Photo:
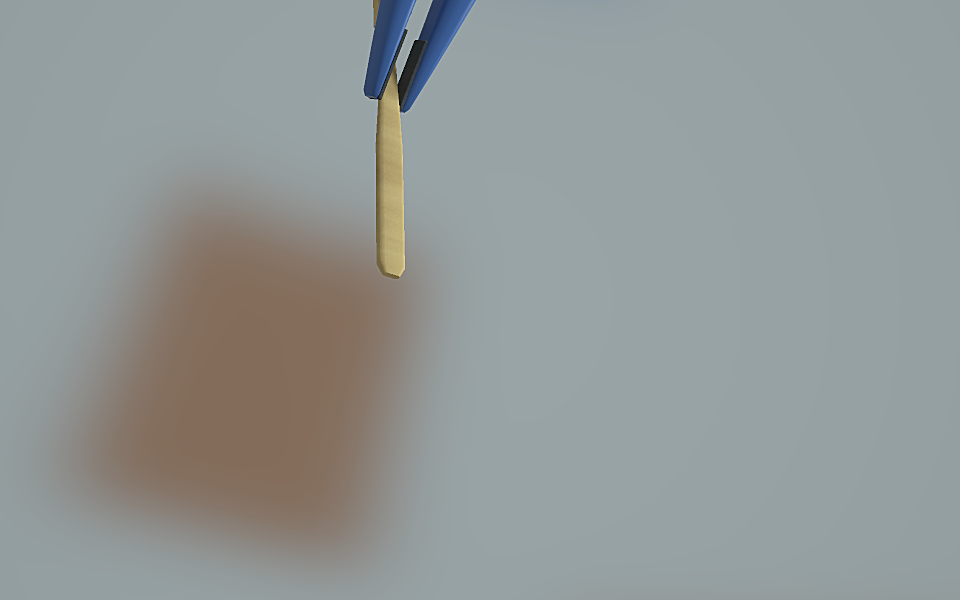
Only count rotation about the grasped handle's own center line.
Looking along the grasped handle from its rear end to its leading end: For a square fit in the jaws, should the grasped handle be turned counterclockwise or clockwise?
Counterclockwise
